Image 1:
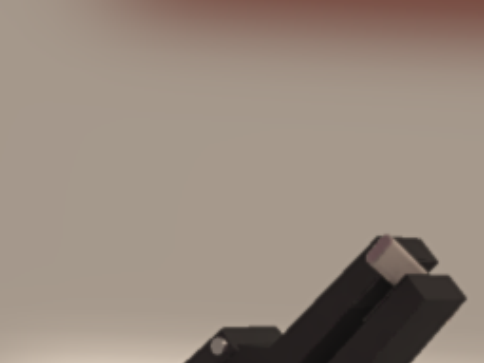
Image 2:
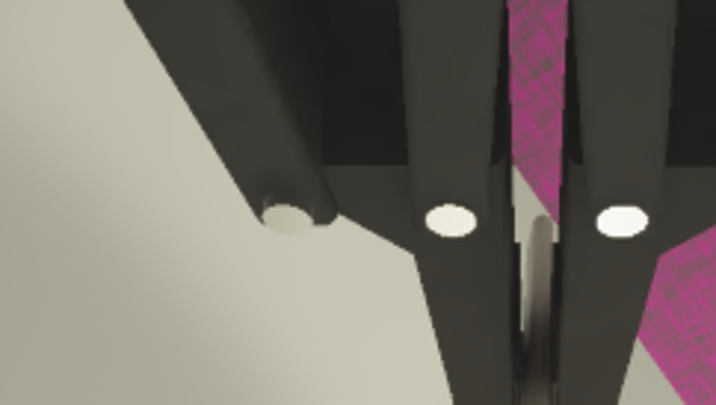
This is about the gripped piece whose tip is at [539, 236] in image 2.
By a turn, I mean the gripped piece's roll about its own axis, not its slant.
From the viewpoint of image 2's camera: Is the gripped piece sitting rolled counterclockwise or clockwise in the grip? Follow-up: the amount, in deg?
Clockwise, 12 degrees

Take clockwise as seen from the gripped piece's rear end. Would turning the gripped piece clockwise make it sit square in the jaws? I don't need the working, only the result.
No

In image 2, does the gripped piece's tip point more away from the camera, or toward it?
Away

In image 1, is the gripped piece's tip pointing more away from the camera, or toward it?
Toward
